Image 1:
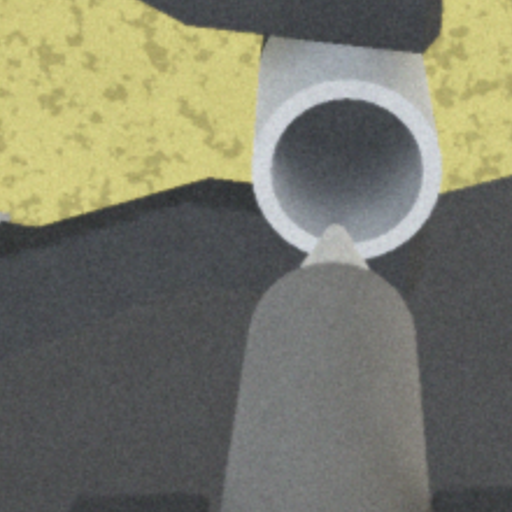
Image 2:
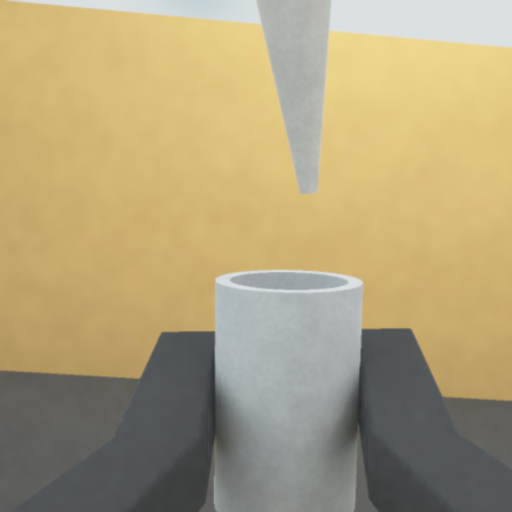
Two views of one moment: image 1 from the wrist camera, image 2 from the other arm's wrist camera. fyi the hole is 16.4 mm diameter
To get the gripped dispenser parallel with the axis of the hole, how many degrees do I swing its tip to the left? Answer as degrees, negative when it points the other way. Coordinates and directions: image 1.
1.1

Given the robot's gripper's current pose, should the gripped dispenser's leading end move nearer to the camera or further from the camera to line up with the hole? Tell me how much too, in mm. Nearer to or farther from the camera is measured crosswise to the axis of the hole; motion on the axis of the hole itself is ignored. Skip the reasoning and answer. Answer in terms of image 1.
2.3 mm nearer

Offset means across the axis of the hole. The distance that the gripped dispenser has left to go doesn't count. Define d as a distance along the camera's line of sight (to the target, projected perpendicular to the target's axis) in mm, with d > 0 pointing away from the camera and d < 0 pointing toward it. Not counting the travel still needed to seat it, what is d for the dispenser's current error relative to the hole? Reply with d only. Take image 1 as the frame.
2.3

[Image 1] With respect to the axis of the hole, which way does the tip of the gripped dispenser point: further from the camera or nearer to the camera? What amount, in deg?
5.9° further

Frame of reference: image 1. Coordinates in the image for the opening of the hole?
(347,172)

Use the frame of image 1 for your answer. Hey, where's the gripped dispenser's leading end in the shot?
(335,235)

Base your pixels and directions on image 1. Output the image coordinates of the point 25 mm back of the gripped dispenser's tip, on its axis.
(333,314)

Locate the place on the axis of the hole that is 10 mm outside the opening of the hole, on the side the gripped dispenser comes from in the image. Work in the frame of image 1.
(348,206)

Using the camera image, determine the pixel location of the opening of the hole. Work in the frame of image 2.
(289,280)

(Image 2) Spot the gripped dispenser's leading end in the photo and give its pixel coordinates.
(308,193)

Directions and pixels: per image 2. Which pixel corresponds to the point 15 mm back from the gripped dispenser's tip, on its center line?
(300,77)

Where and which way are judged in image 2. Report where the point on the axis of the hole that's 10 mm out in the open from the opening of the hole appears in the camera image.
(290,207)

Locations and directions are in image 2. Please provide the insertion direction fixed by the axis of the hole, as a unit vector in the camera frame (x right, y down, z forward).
[-0.02, 0.98, 0.17]

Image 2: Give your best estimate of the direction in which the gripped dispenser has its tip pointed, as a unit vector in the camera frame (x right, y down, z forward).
[0.08, 0.98, 0.20]

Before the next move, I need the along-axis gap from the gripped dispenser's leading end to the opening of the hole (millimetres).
12.1

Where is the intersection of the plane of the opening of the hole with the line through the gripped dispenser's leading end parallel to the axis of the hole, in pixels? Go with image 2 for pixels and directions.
(306,282)

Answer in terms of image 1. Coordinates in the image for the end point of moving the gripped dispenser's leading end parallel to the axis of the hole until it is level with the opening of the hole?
(334,192)
